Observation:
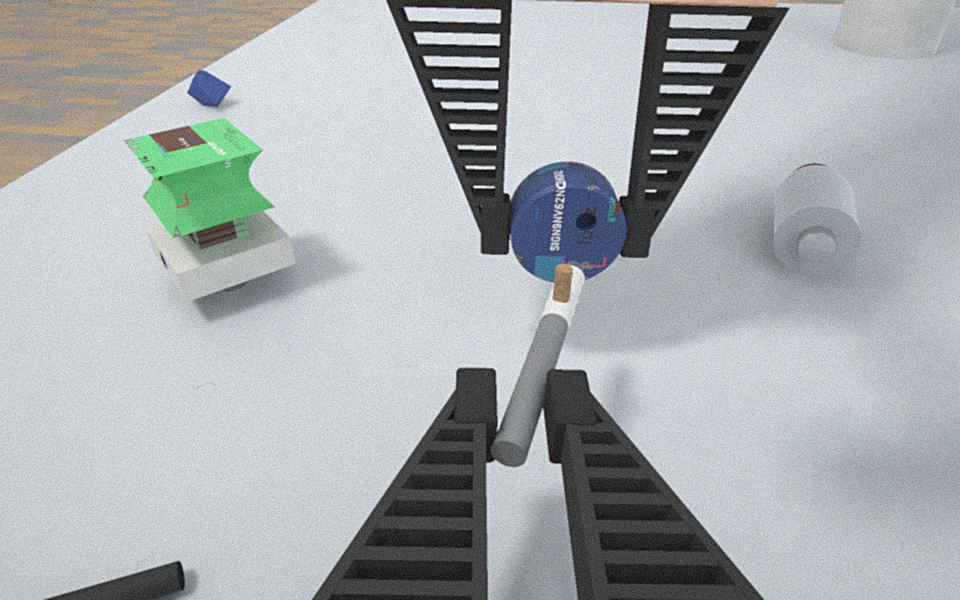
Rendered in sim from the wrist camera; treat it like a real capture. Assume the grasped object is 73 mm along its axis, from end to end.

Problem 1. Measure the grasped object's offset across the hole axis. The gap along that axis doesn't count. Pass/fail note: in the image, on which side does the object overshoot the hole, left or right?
Left
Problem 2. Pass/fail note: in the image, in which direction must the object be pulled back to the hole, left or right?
Right
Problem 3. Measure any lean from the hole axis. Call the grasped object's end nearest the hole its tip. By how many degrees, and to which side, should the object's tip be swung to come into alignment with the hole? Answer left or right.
16 degrees, left
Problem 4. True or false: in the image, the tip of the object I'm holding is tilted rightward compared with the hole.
True
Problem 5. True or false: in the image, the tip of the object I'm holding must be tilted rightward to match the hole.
False
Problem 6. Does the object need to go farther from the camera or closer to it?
Closer to the camera, by 8.6 mm.
